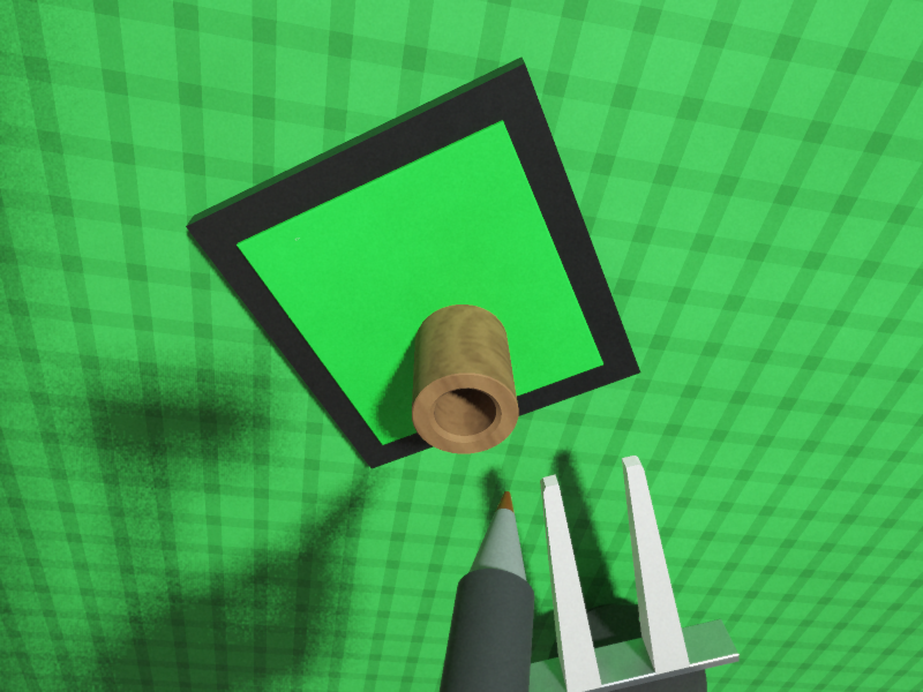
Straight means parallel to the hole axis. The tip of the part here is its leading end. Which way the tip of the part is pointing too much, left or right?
It points too much to the right.
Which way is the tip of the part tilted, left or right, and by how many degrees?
Right, 10 degrees
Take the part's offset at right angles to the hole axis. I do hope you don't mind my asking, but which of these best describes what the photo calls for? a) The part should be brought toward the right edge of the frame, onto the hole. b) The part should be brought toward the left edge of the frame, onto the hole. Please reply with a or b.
b
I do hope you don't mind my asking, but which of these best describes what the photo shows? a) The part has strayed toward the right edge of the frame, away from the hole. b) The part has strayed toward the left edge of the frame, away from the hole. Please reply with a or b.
a
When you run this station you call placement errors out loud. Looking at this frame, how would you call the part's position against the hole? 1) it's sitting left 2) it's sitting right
2
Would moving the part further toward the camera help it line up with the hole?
No
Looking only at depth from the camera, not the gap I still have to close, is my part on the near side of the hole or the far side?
It's on the near side.
